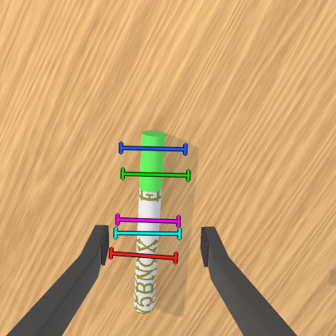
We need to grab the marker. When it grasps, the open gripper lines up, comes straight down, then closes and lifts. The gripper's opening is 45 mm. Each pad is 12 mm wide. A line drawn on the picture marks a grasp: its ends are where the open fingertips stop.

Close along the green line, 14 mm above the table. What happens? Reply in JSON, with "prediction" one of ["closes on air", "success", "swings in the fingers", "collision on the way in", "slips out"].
{"prediction": "slips out"}
